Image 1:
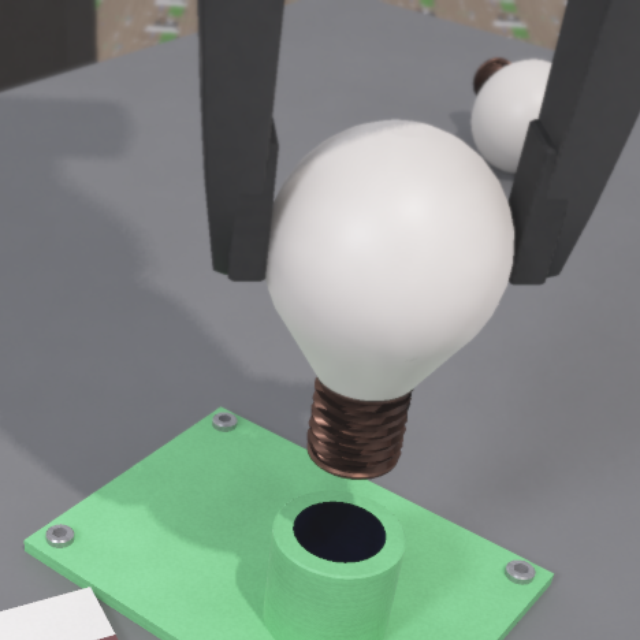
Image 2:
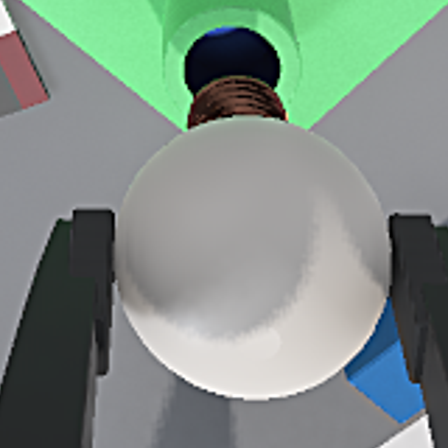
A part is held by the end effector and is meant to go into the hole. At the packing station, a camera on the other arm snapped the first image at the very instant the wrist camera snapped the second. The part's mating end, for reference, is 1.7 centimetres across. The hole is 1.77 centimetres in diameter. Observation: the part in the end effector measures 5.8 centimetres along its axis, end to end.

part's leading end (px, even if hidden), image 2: (236, 118)
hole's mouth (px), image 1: (339, 531)
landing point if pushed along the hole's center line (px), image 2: (231, 68)
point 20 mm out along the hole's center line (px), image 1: (353, 446)
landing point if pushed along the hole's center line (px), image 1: (339, 530)
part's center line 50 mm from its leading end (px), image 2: (255, 303)
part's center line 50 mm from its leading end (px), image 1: (397, 183)
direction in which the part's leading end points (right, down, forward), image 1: [-0.04, 0.75, 0.66]
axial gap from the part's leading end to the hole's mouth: 18.3 mm
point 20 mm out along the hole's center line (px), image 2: (237, 124)
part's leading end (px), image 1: (352, 453)
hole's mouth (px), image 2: (231, 70)

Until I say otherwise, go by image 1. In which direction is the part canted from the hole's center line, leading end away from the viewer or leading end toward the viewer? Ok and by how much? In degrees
toward, 0.3 degrees
